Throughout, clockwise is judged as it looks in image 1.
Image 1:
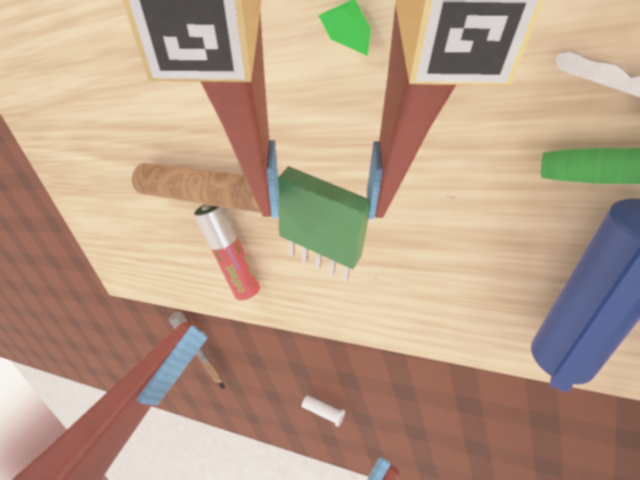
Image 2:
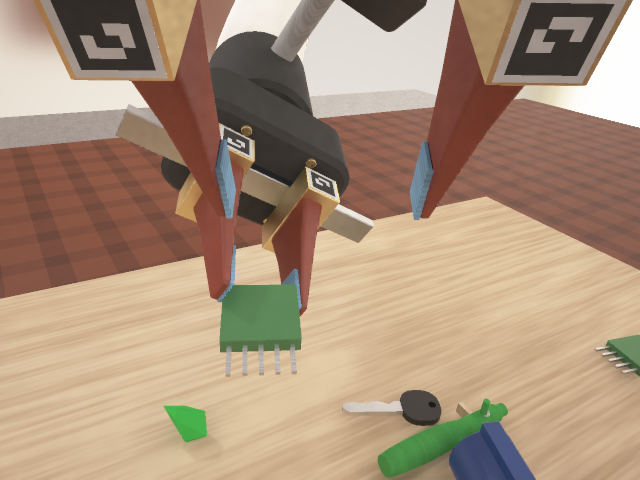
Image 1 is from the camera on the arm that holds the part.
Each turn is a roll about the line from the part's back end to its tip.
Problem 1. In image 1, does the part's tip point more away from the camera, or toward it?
Away
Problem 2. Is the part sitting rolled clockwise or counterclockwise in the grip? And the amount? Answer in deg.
Clockwise, 28°
